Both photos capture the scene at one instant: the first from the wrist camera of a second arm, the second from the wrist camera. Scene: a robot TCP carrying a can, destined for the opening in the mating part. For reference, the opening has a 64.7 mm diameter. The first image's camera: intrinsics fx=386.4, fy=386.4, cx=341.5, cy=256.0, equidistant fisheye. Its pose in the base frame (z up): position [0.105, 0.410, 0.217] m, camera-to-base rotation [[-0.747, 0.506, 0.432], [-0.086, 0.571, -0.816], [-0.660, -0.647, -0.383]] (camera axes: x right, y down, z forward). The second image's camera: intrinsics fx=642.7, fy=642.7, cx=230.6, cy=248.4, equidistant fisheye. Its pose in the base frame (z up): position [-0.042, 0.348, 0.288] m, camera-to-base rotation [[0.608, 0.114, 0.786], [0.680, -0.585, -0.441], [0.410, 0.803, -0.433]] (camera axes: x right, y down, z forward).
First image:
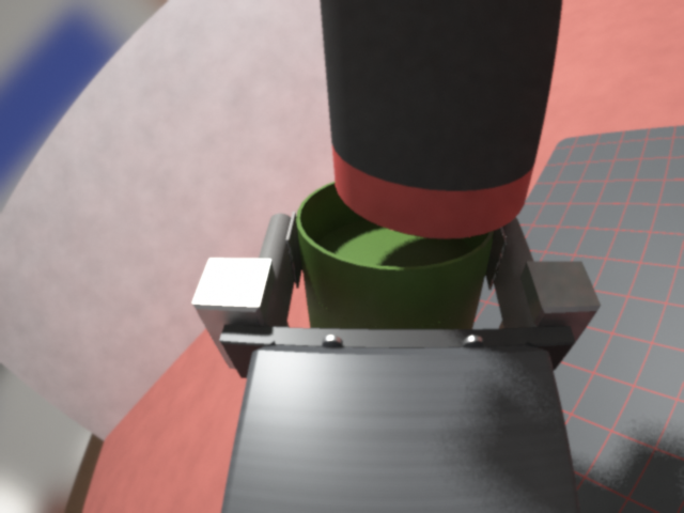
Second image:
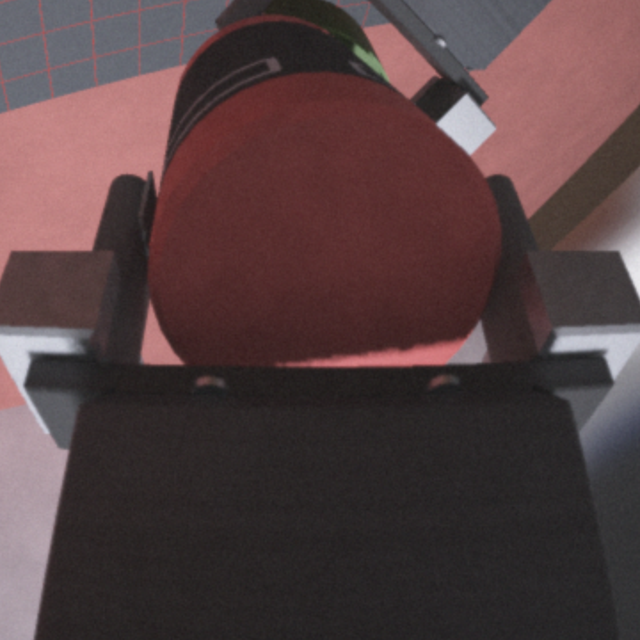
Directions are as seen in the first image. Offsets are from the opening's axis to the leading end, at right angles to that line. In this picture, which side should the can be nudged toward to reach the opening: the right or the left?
It should be nudged toward the left.
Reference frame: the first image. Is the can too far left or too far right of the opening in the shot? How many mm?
Right, 11.2 mm
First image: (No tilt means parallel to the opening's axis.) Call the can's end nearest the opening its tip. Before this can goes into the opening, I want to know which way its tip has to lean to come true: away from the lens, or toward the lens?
Toward the lens
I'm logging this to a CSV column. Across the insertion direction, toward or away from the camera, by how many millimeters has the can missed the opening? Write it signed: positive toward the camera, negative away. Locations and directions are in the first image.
-3.4
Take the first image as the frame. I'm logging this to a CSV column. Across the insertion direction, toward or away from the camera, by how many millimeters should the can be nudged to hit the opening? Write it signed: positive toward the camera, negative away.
3.4
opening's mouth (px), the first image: [395, 210]
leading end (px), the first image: [431, 180]
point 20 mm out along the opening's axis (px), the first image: [397, 154]
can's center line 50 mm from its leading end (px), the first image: [440, 28]
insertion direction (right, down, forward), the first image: [0.04, 0.82, 0.57]
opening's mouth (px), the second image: [299, 116]
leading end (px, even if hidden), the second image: [271, 109]
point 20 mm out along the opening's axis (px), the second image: [301, 139]
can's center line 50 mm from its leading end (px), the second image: [290, 161]
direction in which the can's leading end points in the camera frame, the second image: [-0.04, -0.46, 0.88]
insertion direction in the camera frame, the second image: [0.06, -0.55, 0.83]
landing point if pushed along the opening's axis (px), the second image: [271, 99]
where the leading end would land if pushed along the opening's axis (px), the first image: [429, 207]
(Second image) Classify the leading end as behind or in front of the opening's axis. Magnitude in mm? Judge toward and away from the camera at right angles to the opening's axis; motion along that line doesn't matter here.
in front, 6.9 mm
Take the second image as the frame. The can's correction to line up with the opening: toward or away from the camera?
Away
